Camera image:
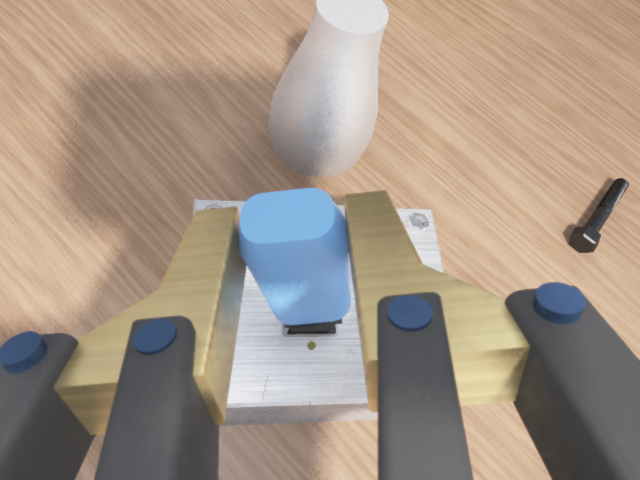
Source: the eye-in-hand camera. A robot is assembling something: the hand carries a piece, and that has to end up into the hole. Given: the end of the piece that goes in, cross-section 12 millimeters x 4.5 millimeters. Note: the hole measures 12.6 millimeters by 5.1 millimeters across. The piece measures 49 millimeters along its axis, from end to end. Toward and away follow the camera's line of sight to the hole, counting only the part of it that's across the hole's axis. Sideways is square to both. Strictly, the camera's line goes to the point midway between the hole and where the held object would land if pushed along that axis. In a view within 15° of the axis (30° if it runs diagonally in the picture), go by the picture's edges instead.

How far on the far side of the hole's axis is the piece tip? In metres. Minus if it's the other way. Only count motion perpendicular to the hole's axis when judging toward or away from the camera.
0.0011
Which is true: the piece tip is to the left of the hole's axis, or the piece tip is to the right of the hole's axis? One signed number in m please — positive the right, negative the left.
0.0005
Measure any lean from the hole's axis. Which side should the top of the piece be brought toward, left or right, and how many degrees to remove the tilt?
Right, 13°
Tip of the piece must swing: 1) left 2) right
1
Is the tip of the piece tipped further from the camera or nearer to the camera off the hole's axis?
further
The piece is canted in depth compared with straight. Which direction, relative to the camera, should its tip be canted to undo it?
Toward the camera
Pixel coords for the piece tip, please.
(316,317)
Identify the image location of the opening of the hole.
(310,323)
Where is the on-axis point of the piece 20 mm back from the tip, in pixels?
(307,286)
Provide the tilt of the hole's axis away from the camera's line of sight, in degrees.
20
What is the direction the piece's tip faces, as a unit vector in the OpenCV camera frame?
[0.10, 0.44, 0.89]
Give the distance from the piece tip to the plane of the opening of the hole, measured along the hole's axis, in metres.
0.0034
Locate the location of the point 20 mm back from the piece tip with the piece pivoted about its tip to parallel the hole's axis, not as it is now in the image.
(334,286)
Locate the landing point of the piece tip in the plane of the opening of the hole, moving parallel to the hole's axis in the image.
(313,321)
